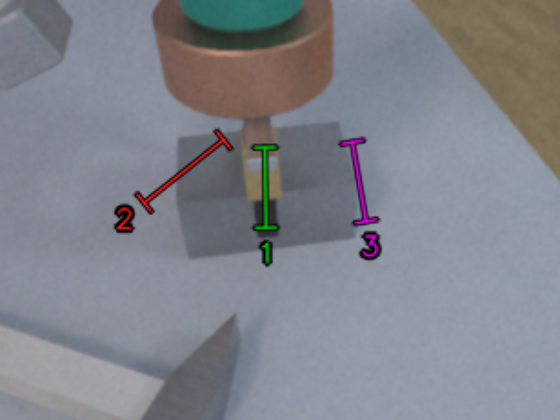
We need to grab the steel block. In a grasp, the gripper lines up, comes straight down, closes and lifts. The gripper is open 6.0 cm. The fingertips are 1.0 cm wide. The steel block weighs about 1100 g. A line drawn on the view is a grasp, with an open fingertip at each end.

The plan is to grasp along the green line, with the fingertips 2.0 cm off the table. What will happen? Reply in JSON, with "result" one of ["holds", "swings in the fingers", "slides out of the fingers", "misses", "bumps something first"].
{"result": "holds"}
